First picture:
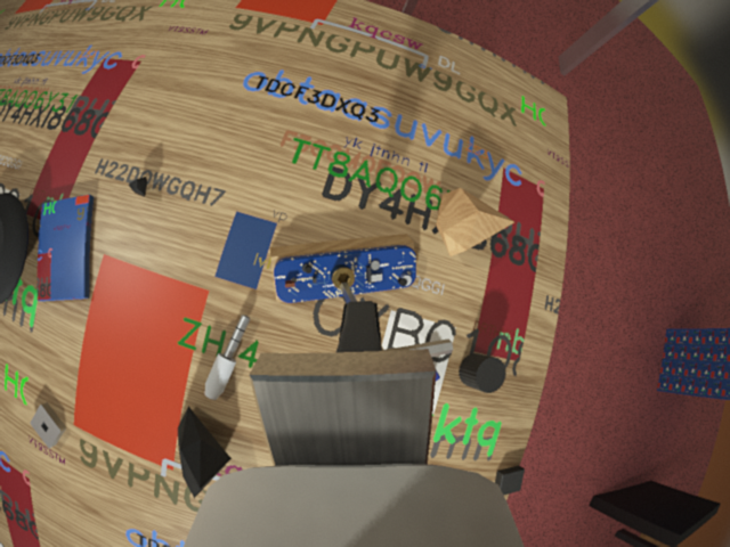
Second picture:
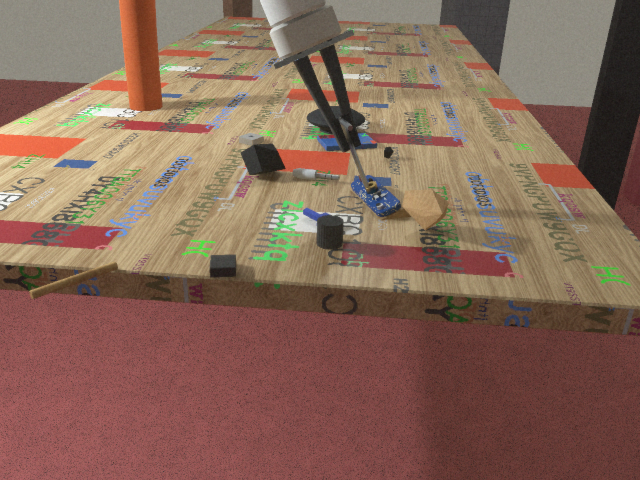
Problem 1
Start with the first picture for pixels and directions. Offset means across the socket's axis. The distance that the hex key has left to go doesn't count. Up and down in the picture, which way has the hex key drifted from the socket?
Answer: Down

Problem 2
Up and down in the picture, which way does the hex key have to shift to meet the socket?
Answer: Up
